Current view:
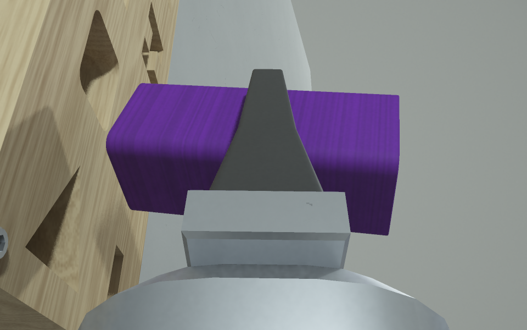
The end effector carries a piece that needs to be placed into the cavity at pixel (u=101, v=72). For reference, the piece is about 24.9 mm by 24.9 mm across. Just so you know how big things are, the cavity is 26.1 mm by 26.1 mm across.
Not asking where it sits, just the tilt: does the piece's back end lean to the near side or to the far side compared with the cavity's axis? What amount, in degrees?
11° to the near side
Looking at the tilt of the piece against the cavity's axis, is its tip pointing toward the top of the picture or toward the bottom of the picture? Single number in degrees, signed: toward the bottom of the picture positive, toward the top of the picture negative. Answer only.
-2
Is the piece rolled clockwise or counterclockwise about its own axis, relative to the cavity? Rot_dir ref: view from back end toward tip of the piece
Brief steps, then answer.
Across its tip, its midline runs from [123, 107] to [148, 181]
Matched to the cavity, that would run from [118, 117] to [152, 171]
So it's rolled about 16° clockwise
So: Clockwise
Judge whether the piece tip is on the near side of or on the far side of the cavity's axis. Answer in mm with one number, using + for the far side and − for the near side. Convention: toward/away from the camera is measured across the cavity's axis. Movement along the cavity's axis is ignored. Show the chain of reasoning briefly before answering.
Tip at [137, 146], cavity at [101, 72]
Gap along the axis ≈ 13.8 mm
Pushed straight in, it lands at [83, 145]
Its miss has a component of 20.5 px to the near side
Scale that way ≈ 1.31 px/mm
Offset = 20.5 / 1.31 = 15.6 mm
So: -15.6
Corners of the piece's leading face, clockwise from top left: [142, 77], [164, 150], [131, 215], [102, 141]
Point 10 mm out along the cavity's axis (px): [137, 72]
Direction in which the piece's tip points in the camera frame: [-0.98, -0.08, 0.19]
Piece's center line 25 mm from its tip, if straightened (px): [235, 147]
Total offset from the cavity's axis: 25.1 mm
